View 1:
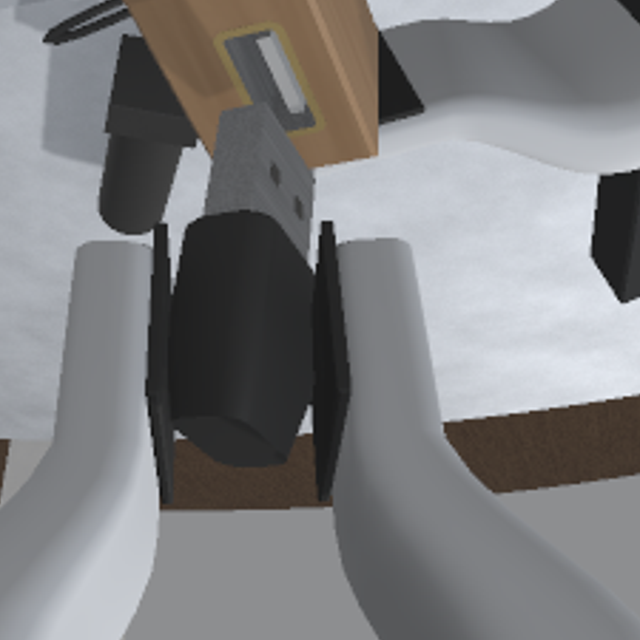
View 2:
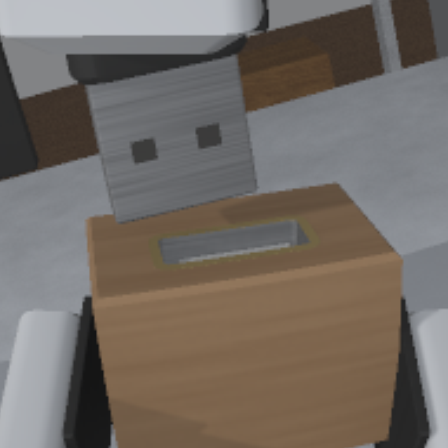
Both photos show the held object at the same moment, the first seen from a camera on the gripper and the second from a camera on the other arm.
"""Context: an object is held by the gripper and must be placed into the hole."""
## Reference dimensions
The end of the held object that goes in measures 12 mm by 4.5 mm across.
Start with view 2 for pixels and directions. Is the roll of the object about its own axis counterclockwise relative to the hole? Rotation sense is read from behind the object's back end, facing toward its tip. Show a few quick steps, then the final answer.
Across its tip, its midline runs from [113, 216] to [251, 183]
Matched to the hole, that would run from [113, 214] to [252, 184]
So it's rolled about 3° counterclockwise
So: Yes

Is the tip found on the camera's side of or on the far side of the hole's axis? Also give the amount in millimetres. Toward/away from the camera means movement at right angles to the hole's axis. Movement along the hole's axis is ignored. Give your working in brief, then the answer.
View 2: tip at [183, 199], hole at [233, 241]
View 1: tip at [269, 145], hole at [271, 84]
Let g be the gap along the axis, d the offset away from view 2's camera, and s the offset to the right in view 2
s ≈ -3.9 mm
In view 2 it looks 3.8 mm out along the axis: 0.89 g + 0.46 d + 0.01 s = 3.8
In view 1 it looks 0.6 mm across the axis (right is positive): -0.96 d - 0.29 s = 0.6
Solving: g = 4.0 mm, d = 0.6 mm
So: Far side, 0.6 mm

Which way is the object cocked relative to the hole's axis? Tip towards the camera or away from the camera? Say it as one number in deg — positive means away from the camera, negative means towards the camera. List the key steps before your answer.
Tip at [183, 199]
10 mm back along its center line: [162, 85]
If it were straight, that would be at [173, 85]
The difference has a component of 1.1 px away from the camera
At about 3.45 px/mm, that's 1.1 / 3.45 = 0.3 mm
Its back end leans asin(0.3 / 10) = 2° that way, so its tip points towards the camera
So: -2

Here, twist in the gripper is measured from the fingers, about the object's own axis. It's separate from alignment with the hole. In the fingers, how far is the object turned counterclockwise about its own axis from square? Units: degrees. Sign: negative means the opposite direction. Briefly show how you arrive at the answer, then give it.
Across its tip, its midline runs from [113, 216] to [251, 183]
Square in the fingers, that would run from [117, 203] to [253, 194]
So it's rolled about 25° counterclockwise
So: +25

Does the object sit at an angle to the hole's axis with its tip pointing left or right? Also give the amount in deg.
Right, 5 deg

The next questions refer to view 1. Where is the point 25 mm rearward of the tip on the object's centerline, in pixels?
[237, 395]

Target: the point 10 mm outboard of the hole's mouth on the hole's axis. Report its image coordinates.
[261, 163]

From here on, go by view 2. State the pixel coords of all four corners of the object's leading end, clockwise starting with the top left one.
[111, 206], [245, 175], [259, 192], [117, 226]

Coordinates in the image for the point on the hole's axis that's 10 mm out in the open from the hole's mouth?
[225, 131]

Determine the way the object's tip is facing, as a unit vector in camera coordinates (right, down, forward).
[0.16, 0.95, 0.27]

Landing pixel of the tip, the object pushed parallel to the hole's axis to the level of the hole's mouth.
[187, 242]

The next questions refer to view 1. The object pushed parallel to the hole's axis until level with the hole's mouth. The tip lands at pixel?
[273, 114]
